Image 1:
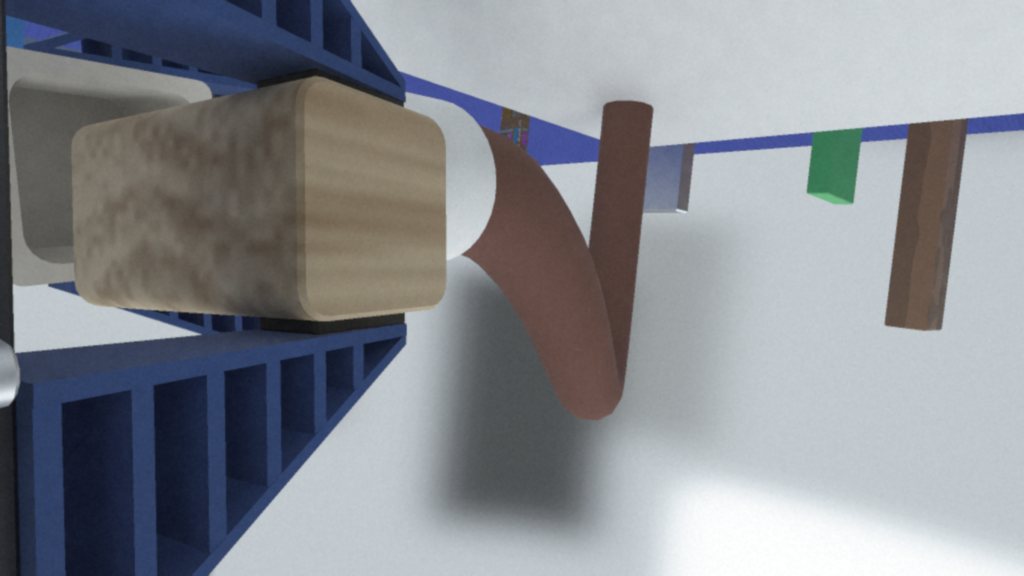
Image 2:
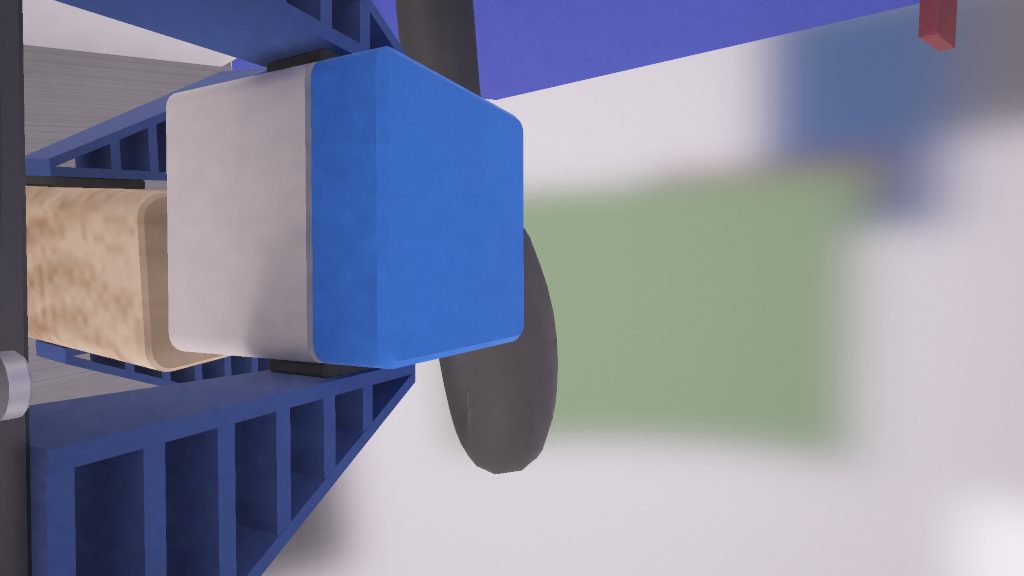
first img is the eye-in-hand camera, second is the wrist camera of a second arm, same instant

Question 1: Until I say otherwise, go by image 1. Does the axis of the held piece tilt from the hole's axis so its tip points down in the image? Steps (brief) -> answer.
Tip at (164, 220)
50 mm back along its center line: (343, 210)
If it were straight, that would be at (342, 239)
The difference has a component of 28.9 px up in the image
At about 6.05 px/mm, that's 28.9 / 6.05 = 4.8 mm
Its back end leans asin(4.8 / 50) = 6° that way, so its tip points down in the image
=> yes
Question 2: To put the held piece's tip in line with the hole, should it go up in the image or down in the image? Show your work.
Tip at (164, 220), hole at (120, 173)
Gap along the axis ≈ 12.7 mm
Pushed straight in, it lands at (130, 217)
Its miss has a component of 43.4 px down in the image
Scale that way ≈ 4.69 px/mm
Offset = 43.4 / 4.69 = 9.3 mm
=> up
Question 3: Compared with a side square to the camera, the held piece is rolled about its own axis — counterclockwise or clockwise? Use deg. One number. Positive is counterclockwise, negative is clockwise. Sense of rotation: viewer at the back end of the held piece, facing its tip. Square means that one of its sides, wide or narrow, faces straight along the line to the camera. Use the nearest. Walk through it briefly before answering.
Across its tip, its midline runs from (163, 141) to (166, 299)
Square to the camera, that would run from (153, 140) to (176, 298)
So it's rolled about 7° clockwise
=> -7
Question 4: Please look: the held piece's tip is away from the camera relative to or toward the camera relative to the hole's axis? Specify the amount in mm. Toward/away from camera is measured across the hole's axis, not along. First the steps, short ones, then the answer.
Tip at (164, 220), hole at (120, 173)
Gap along the axis ≈ 12.7 mm
Pushed straight in, it lands at (130, 217)
Its miss has a component of 9.8 px away from the camera
Scale that way ≈ 4.96 px/mm
Offset = 9.8 / 4.96 = 2.0 mm
=> 2.0 mm away
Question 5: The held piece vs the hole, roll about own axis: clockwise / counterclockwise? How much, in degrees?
6° clockwise
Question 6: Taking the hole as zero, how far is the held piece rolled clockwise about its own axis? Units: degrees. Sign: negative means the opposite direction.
6
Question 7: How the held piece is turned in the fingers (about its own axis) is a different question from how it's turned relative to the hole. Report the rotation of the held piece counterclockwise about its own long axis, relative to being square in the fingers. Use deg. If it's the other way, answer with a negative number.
0
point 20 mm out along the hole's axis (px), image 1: (177, 175)
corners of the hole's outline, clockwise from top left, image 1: (4, 67), (197, 96), (206, 251), (26, 267)
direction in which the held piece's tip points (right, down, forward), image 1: [-0.88, -0.02, 0.48]
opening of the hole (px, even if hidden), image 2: (275, 230)
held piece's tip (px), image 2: (226, 277)
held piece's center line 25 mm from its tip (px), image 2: (150, 266)
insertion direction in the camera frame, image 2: [0.89, 0.00, -0.45]
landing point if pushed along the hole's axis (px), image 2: (270, 277)
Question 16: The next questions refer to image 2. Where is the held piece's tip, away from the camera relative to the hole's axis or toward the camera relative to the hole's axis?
toward
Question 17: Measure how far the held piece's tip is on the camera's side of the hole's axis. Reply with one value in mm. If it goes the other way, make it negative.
1.8
